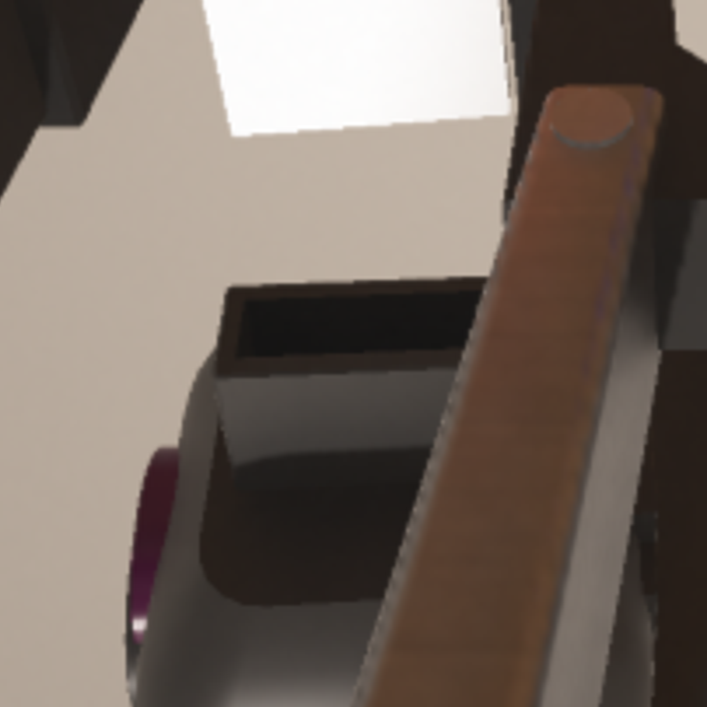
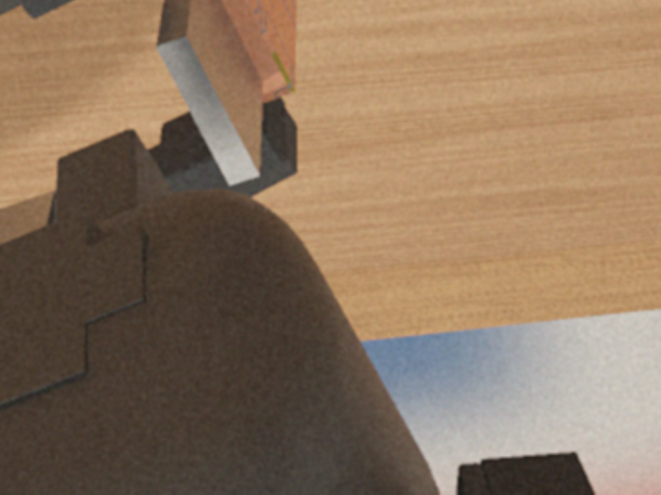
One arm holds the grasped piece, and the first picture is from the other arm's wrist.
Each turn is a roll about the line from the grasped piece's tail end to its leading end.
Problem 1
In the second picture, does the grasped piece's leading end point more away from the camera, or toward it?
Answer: Away
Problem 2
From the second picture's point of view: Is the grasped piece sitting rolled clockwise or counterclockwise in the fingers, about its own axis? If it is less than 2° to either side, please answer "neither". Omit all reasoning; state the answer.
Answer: Counterclockwise
